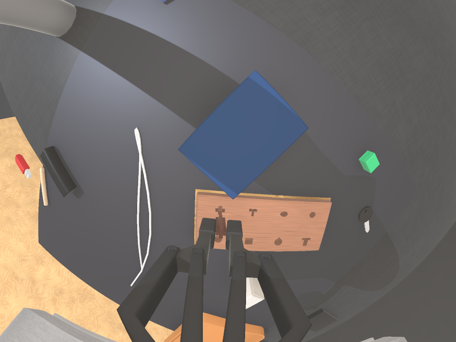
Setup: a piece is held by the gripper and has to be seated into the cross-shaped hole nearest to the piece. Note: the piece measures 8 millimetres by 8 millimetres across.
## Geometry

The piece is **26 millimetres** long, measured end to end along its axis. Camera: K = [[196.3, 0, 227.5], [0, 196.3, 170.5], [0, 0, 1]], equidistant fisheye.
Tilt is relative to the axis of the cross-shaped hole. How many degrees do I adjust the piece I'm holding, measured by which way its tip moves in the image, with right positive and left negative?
4°

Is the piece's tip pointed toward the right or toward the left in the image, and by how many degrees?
Toward the left, 4°
